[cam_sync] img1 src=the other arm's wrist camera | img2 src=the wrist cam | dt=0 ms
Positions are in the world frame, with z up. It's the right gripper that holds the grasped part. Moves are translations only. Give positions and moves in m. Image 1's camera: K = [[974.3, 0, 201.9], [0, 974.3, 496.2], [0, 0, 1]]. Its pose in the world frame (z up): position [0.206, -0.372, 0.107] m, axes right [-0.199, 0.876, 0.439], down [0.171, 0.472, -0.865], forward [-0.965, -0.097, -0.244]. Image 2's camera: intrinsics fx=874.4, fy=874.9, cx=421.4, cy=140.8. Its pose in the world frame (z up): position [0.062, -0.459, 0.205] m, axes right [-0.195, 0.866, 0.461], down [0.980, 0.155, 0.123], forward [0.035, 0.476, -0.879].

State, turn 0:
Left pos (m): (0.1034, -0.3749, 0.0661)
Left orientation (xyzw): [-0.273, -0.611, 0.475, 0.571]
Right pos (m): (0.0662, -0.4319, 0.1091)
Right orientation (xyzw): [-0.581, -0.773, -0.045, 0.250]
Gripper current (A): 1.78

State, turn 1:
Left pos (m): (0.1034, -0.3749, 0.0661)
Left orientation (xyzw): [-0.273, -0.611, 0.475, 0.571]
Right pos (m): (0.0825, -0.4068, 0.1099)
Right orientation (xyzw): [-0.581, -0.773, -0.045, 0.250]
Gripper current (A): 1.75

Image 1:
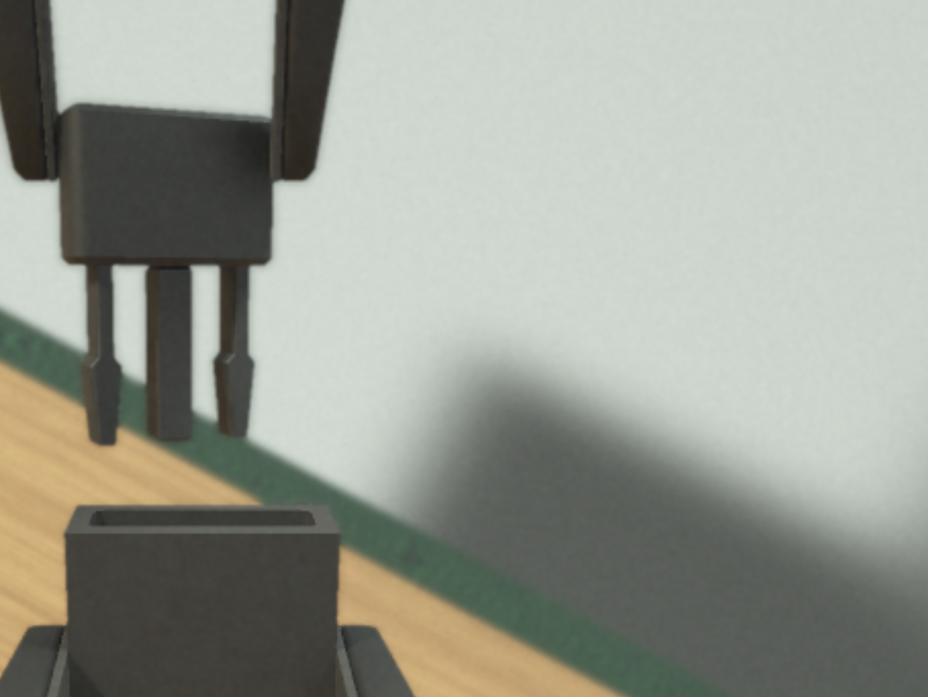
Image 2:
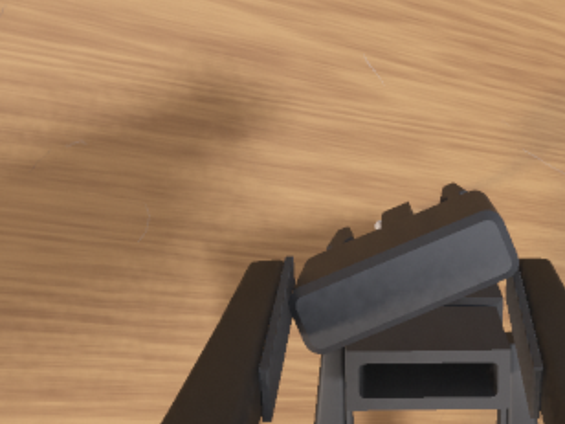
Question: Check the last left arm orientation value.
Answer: [-0.273, -0.611, 0.475, 0.571]
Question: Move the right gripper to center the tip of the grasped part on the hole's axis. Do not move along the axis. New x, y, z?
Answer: (0.1091, -0.3969, 0.1121)
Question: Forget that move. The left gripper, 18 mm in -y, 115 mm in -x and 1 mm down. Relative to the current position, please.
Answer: (-0.1150, -0.0180, -0.0010)
